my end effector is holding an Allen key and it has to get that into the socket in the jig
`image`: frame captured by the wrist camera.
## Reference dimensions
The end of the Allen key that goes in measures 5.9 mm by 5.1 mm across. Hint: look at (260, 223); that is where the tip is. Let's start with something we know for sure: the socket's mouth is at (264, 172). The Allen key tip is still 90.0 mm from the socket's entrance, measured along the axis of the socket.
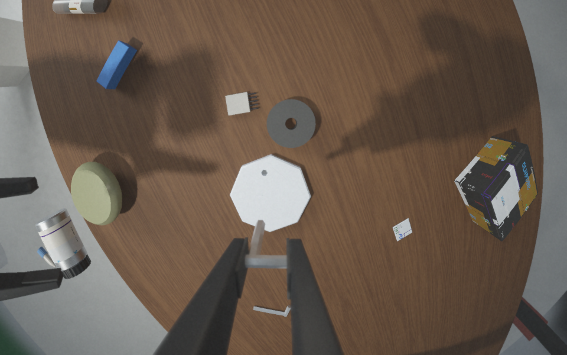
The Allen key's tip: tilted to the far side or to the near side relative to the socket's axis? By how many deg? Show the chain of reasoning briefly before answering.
If it were straight, the Allen key would be seen about 27° from end-on
It's seen about 24° from end-on
Its tail end leans 27 - 24 = 3° to the near side, so its tip points to the far side
=> 3° to the far side
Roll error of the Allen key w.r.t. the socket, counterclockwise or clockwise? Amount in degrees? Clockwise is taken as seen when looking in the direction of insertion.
Unclear from this view: somewhere between 23° clockwise and 16° counterclockwise. I'd look again from closer, or from another side.
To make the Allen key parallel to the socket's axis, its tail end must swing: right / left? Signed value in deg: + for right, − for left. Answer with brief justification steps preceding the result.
Tip at (260, 223)
30 mm back along its center line: (255, 247)
If it were straight, that would be at (258, 250)
The difference has a component of 3.1 px left
At about 2.02 px/mm, that's 3.1 / 2.02 = 1.5 mm
Its tail end leans asin(1.5 / 30) = 3° that way, so its tip points right
=> 3
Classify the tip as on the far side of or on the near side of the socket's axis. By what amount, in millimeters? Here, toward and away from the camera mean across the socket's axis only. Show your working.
Tip at (260, 223), socket at (264, 172)
Gap along the axis ≈ 90.0 mm
Pushed straight in, it lands at (264, 180)
Its miss has a component of 8.0 px to the far side
Scale that way ≈ 1.02 px/mm
Offset = 8.0 / 1.02 = 7.8 mm
=> 7.8 mm to the far side
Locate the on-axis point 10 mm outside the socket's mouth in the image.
(264, 175)
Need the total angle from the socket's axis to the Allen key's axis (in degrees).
4
